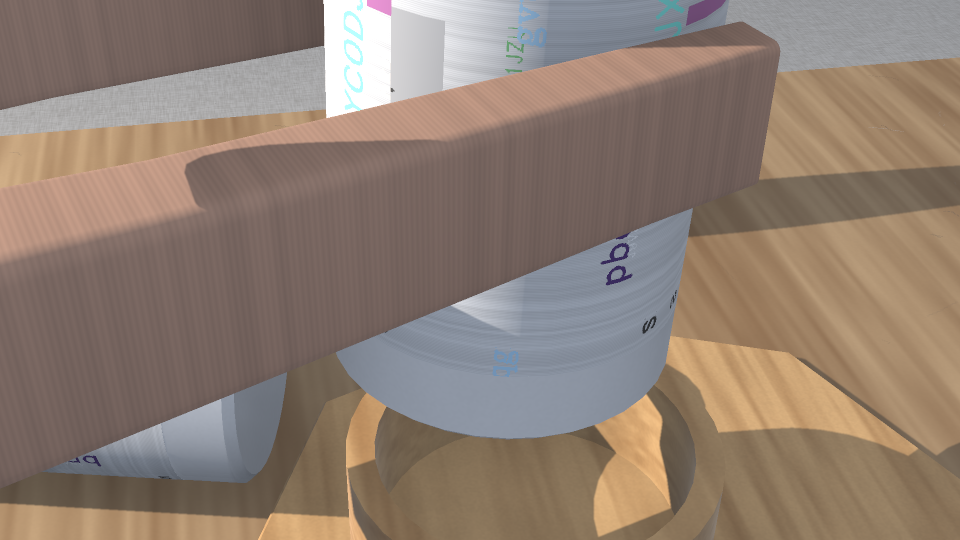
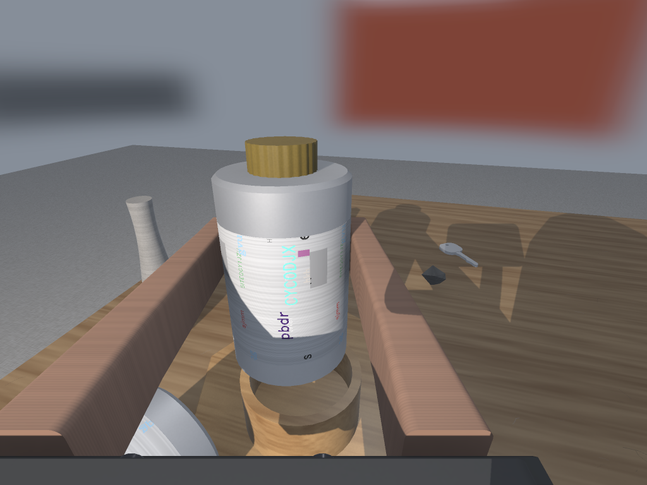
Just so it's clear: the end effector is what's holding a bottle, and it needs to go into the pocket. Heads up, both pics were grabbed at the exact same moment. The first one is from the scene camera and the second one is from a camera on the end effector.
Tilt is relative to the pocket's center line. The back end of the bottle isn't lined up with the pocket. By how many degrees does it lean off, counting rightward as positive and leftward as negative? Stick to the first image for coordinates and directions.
+2°
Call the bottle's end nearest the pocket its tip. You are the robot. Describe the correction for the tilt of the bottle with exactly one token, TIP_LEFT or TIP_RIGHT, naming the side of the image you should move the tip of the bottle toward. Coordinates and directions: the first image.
TIP_RIGHT
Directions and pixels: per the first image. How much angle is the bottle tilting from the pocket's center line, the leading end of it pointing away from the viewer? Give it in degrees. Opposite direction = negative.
-1
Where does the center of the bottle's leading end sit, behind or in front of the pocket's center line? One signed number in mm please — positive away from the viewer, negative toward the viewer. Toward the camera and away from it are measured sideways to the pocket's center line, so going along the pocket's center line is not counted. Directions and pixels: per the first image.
0.2
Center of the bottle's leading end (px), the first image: (499, 334)
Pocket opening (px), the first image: (534, 442)
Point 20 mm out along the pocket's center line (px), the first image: (540, 359)
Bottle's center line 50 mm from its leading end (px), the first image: (518, 72)
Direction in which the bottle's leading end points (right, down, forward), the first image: [-0.05, 0.83, 0.56]
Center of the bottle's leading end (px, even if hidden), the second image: (291, 345)
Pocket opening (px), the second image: (301, 370)
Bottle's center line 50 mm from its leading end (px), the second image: (287, 263)
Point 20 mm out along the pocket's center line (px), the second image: (300, 344)
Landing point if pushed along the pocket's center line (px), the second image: (293, 378)
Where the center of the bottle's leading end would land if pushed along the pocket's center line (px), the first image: (495, 439)
